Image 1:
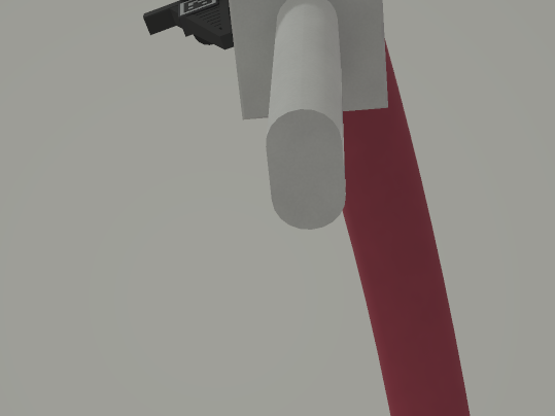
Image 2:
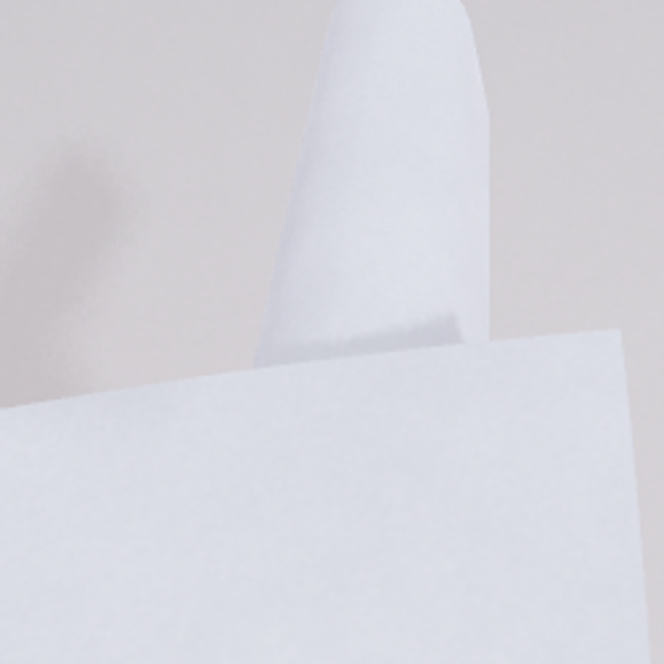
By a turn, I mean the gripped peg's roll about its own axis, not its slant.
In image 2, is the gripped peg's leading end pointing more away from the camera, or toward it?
Away
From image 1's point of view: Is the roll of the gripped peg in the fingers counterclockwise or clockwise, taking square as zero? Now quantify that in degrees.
14 degrees clockwise
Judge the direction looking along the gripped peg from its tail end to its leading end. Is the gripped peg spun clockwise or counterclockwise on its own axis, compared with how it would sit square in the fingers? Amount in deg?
14 degrees counterclockwise
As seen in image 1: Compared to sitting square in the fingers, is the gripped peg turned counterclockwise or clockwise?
Clockwise
